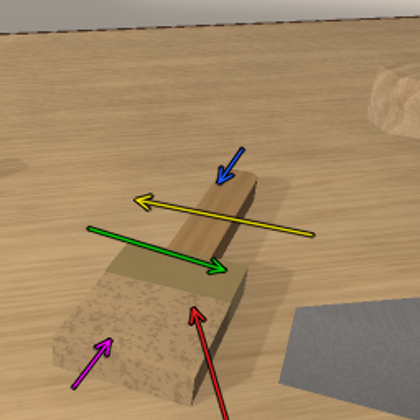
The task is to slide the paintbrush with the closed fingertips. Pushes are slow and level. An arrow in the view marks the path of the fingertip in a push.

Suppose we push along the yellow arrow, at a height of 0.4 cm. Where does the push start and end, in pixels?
From [312, 235] to [136, 199]

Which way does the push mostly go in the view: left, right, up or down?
left

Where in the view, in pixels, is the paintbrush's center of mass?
[182, 273]

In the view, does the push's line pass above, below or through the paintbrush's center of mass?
Above it

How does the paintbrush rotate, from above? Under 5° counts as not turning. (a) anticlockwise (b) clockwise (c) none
a
